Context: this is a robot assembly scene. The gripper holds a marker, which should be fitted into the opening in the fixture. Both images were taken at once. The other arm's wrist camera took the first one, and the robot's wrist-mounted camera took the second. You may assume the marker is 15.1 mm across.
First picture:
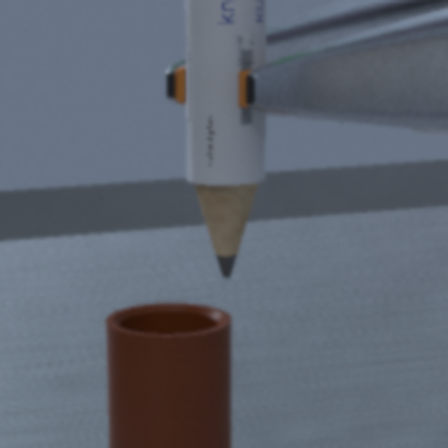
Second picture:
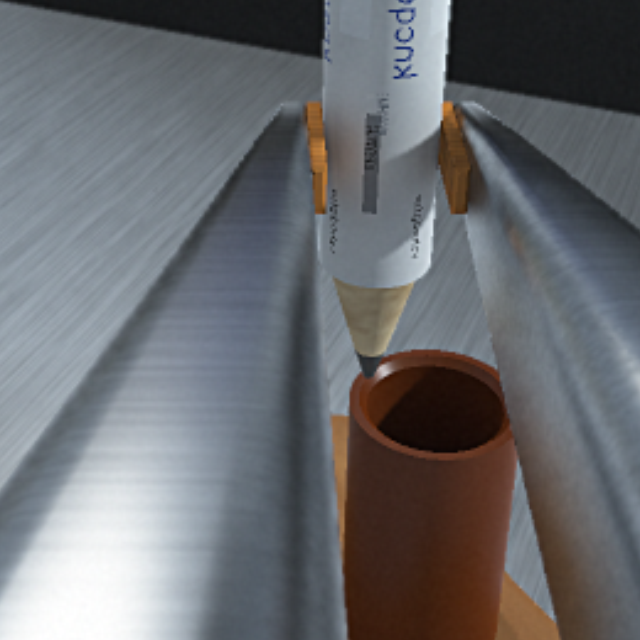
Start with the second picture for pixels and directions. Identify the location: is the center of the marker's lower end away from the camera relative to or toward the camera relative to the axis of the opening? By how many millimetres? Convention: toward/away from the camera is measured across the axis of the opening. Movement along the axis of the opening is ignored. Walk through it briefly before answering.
The second picture: lower end at [368, 375], opening at [435, 401]
The first picture: lower end at [226, 277], opening at [168, 318]
Let g be the gap along the axis, d the offset away from the second picture's camera, and s the offset to the right in the second picture
s ≈ -9.9 mm
In the second picture it looks 2.7 mm out along the axis: 0.78 g + 0.62 d + 0.02 s = 2.7
In the first picture it looks 8.1 mm out along the axis: 0.96 g - 0.15 d + 0.22 s = 8.1
Solving: g = 9.6 mm, d = -7.4 mm
Answer: toward, 7.4 mm

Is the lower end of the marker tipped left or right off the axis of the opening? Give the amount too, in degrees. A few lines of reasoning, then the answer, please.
Lower end at [368, 375]
50 mm back along its center line: [384, 52]
If it were straight, that would be at [383, 52]
The difference has a component of 0.9 px right
At about 8.08 px/mm, that's 0.9 / 8.08 = 0.1 mm
Its back end leans asin(0.1 / 50) = 0° that way
Answer: 0°

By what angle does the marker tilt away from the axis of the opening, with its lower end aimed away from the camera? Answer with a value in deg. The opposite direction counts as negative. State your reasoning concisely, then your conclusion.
If it were straight, the marker would be seen about 52° from end-on
It's seen about 52° from end-on
Its back end leans 52 - 52 = 0°
Answer: 0
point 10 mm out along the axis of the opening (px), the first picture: [167, 271]
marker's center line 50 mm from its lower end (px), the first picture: [225, 21]
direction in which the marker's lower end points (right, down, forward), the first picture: [0.04, 0.97, 0.25]
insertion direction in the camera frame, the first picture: [0.04, 0.97, 0.25]
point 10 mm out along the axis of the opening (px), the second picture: [439, 347]
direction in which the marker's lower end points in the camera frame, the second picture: [0.00, 0.88, 0.47]
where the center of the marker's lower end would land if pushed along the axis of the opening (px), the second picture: [366, 427]
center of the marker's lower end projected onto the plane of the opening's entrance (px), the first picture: [226, 323]
